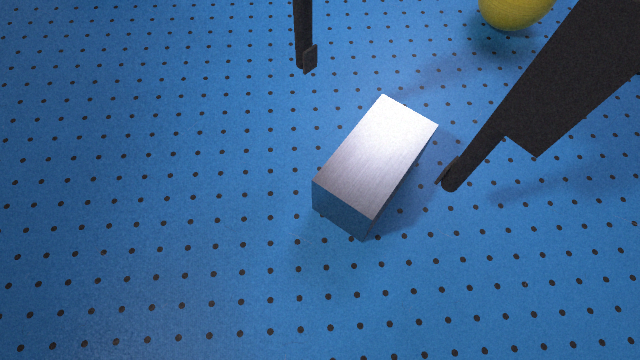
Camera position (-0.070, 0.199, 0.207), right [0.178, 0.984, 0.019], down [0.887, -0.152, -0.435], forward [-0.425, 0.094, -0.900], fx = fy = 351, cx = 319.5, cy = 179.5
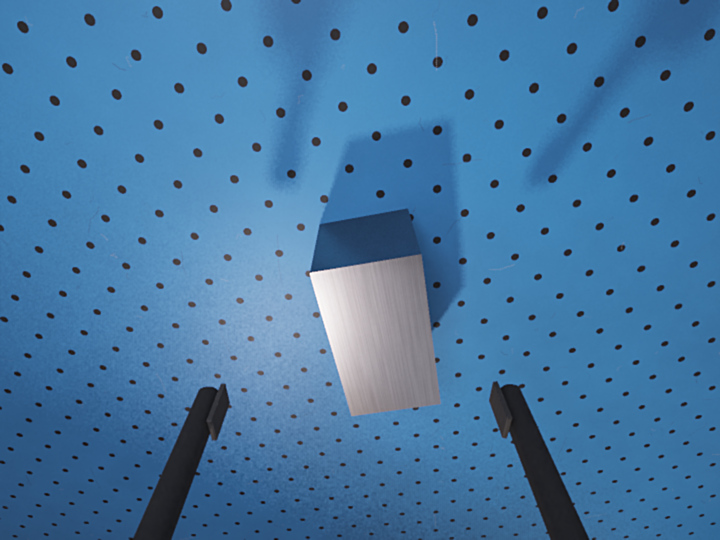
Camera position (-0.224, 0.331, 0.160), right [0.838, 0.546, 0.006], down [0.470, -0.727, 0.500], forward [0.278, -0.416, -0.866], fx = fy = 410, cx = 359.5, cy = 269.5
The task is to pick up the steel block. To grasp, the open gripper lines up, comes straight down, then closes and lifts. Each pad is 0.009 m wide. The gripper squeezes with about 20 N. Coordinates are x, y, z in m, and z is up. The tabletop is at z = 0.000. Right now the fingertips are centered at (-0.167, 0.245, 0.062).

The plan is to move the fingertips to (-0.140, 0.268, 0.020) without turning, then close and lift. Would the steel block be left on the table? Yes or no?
Yes

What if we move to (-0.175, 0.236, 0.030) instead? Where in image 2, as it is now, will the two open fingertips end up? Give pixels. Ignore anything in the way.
(222, 335) and (438, 334)

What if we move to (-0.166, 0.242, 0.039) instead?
(243, 352) and (469, 350)

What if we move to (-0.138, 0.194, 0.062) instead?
(241, 496) and (457, 494)

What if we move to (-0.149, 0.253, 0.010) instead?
(305, 308) and (499, 307)
